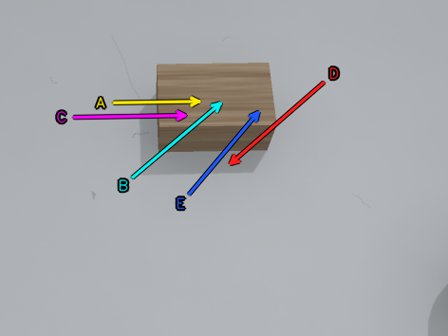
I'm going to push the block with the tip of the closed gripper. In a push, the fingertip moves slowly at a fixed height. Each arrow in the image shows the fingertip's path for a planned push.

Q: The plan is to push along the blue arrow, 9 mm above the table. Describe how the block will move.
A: It slides, and turns counterclockwise by about 30° (seen from above).
